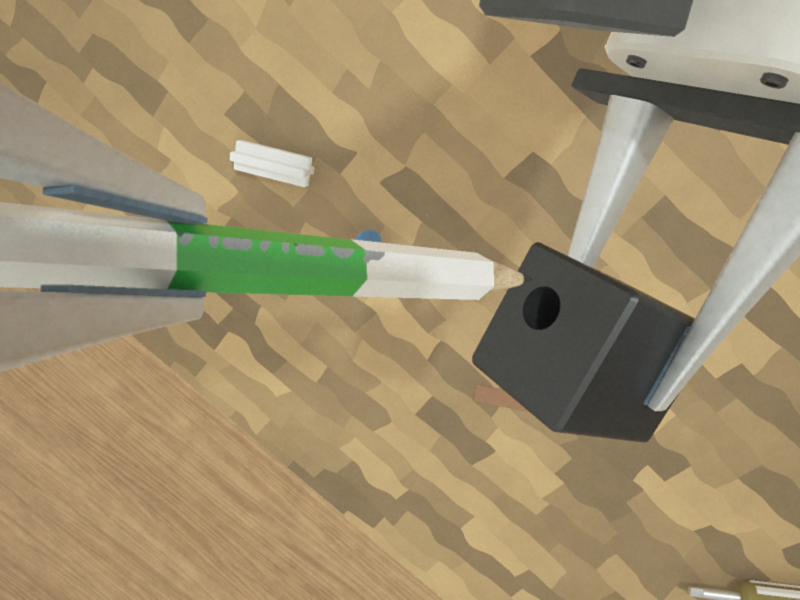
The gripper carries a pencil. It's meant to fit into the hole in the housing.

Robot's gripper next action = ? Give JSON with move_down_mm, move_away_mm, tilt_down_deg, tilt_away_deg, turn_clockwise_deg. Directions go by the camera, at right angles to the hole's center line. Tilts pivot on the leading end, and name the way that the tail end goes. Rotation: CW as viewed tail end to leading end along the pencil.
{"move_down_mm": 5.6, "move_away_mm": 0.1, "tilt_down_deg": -11, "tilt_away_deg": 4, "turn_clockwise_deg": 0}

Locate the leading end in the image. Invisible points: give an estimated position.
(530, 279)

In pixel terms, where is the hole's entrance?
(541, 308)

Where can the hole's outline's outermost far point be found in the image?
(524, 301)

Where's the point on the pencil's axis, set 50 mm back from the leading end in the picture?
(364, 268)

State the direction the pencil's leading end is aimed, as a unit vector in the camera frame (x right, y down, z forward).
[0.76, 0.02, 0.65]

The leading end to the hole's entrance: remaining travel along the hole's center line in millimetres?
8.0 mm

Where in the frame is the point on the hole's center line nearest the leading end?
(521, 301)

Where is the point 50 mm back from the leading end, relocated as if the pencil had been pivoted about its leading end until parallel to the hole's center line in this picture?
(368, 215)

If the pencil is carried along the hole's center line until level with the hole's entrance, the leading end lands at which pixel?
(549, 287)
